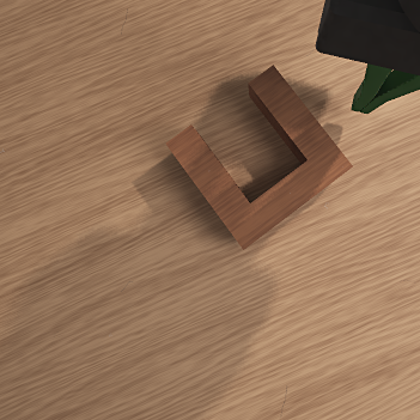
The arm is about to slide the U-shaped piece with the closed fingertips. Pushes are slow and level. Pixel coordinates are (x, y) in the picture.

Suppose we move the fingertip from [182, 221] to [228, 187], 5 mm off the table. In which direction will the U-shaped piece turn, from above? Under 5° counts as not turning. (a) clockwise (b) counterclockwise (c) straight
c
